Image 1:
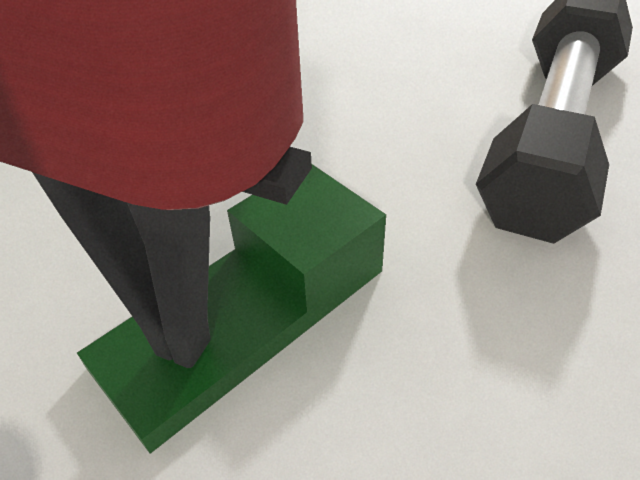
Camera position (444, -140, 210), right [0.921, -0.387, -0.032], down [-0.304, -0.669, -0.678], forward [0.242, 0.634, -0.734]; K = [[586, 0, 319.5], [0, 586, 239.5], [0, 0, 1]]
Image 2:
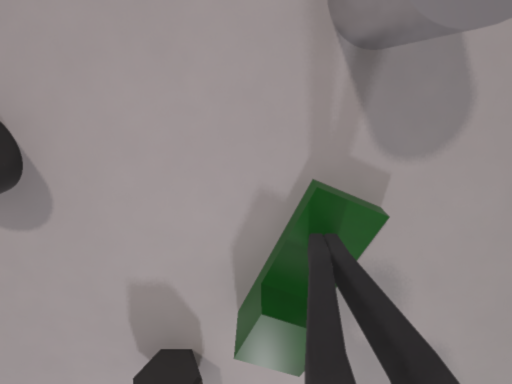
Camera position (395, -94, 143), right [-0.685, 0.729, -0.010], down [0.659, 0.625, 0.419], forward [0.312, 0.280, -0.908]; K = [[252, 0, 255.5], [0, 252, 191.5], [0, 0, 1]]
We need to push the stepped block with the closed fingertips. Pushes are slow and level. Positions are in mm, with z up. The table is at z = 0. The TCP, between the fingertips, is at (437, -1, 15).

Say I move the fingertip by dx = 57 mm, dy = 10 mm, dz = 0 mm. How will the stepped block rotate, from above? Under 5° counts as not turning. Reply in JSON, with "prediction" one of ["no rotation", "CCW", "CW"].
{"prediction": "CCW"}

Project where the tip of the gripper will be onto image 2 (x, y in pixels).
(269, 300)

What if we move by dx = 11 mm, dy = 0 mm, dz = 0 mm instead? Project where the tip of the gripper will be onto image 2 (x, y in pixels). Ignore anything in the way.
(308, 254)

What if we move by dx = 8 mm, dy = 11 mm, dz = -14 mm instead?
(319, 247)

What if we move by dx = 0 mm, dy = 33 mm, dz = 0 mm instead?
(355, 272)
